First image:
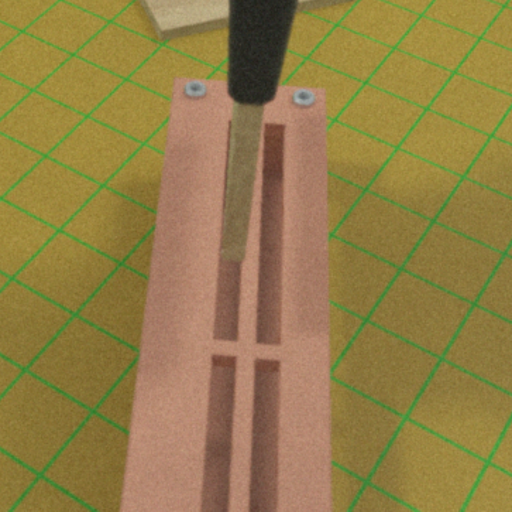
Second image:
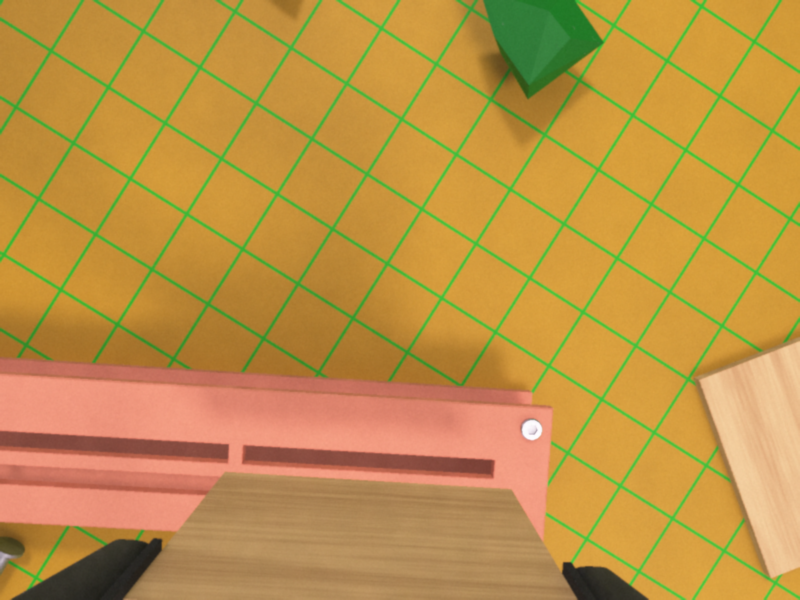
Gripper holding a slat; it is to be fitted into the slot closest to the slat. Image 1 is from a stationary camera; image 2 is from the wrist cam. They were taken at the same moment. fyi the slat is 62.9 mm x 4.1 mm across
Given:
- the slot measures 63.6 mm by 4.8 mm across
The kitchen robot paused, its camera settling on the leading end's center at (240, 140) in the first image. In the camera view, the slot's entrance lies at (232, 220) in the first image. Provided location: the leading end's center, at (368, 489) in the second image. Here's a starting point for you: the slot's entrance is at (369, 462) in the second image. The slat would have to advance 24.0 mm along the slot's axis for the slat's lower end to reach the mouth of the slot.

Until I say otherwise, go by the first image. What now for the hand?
It's lined up and straight, so slide it straight in.
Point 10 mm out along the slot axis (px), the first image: (236, 188)
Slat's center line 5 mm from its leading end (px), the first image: (242, 122)
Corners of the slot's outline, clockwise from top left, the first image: (228, 119), (249, 121), (237, 341), (213, 338)
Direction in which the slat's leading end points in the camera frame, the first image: [0.00, 0.69, 0.72]
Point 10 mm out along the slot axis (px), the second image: (368, 472)
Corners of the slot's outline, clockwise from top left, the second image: (243, 445), (494, 460), (493, 478), (241, 464)
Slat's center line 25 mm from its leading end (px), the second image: (365, 529)
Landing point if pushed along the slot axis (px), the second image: (369, 461)
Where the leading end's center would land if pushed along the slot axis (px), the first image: (231, 220)

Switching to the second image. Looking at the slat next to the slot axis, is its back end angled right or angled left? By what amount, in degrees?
1° left
